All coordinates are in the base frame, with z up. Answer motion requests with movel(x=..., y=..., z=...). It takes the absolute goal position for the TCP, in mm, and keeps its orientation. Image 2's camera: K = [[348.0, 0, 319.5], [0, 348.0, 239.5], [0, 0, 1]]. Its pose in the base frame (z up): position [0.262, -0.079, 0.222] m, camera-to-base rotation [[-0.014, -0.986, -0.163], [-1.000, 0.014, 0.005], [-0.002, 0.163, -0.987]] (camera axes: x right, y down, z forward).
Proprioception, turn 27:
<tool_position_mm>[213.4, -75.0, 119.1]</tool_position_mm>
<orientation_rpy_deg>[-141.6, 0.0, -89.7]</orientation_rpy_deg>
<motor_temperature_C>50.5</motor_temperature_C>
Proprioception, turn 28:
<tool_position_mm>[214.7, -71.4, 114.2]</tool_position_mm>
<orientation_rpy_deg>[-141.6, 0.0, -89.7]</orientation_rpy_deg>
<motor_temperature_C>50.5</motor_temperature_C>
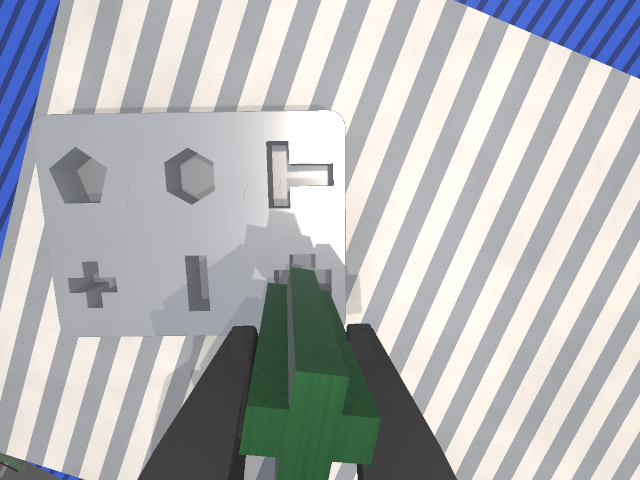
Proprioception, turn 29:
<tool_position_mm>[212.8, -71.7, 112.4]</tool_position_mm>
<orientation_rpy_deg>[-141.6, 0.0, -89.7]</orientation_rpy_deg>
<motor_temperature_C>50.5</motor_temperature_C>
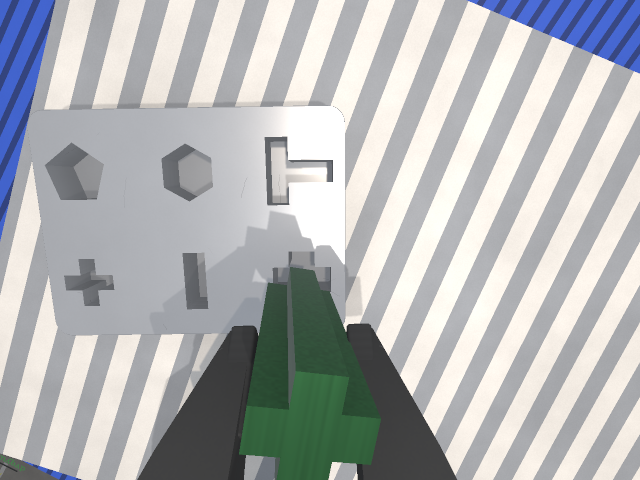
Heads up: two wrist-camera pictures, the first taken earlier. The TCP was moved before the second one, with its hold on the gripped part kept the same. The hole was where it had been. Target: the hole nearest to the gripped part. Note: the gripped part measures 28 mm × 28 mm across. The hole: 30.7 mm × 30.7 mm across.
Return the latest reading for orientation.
[-141.6, 0.0, -89.7]
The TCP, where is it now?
[212.8, -71.7, 112.4]
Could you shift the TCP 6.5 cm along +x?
movel(x=277.8, y=-71.7, z=112.4)
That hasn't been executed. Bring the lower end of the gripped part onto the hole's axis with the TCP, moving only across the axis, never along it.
movel(x=213.5, y=-72.5, z=112.4)
